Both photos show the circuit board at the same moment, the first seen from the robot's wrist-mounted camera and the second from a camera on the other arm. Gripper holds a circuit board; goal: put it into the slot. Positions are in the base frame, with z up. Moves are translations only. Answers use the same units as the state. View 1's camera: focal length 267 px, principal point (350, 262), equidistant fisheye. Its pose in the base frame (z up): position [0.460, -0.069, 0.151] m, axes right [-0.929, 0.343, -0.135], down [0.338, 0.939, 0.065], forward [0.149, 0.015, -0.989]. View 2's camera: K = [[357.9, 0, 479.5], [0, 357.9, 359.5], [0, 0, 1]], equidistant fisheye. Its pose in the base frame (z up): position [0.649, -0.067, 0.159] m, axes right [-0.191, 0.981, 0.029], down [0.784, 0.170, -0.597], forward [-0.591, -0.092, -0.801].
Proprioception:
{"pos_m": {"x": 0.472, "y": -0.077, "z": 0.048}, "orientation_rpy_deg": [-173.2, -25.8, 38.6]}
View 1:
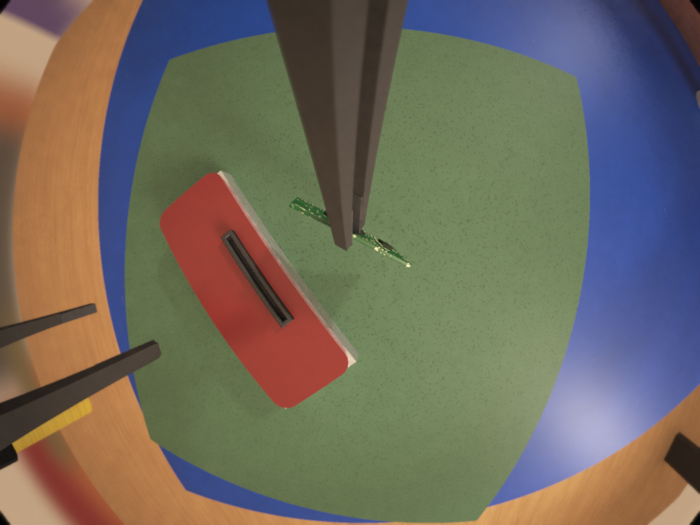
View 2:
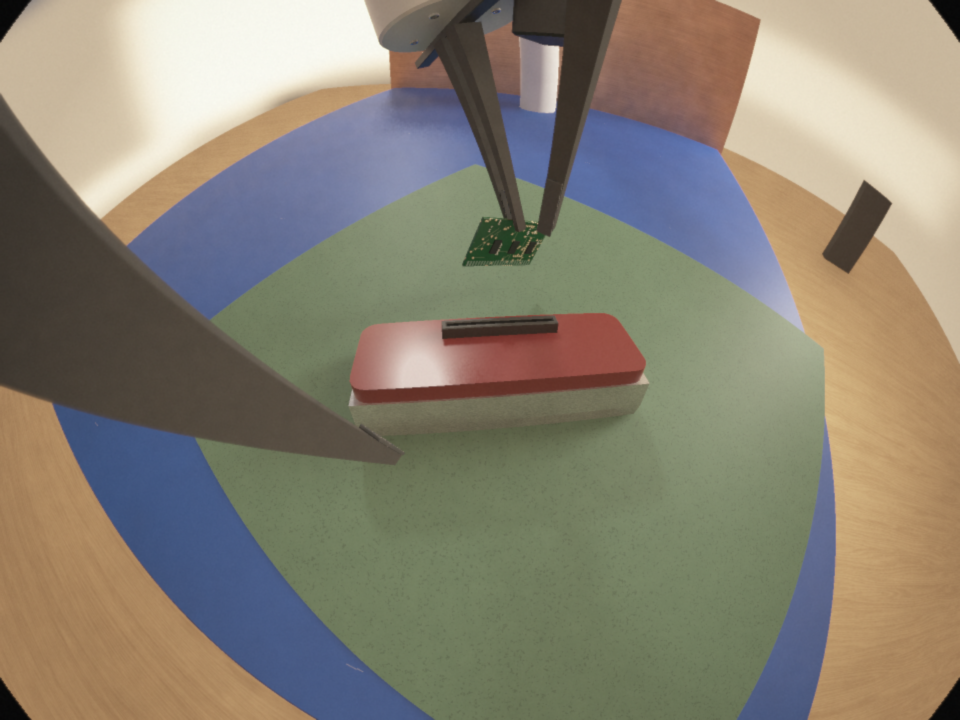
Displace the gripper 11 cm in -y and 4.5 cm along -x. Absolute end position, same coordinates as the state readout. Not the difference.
{"x": 0.427, "y": -0.187, "z": 0.048}

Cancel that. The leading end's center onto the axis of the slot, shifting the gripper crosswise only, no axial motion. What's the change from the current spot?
{"x": 0.051, "y": 0.009, "z": 0.013}
